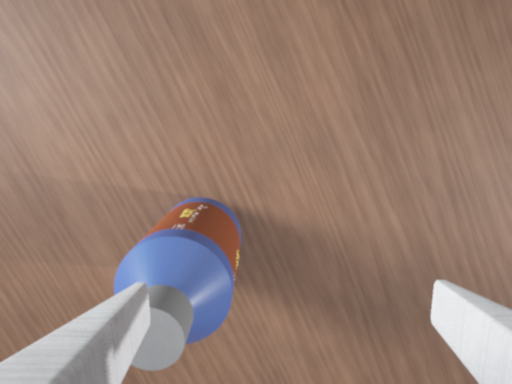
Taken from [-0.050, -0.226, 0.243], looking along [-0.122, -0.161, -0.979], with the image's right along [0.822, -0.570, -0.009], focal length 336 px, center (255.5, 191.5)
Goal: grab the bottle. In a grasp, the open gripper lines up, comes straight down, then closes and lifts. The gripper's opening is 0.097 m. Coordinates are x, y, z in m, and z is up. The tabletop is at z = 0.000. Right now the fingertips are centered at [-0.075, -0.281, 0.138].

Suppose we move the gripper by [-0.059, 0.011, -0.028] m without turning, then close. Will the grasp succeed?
Yes
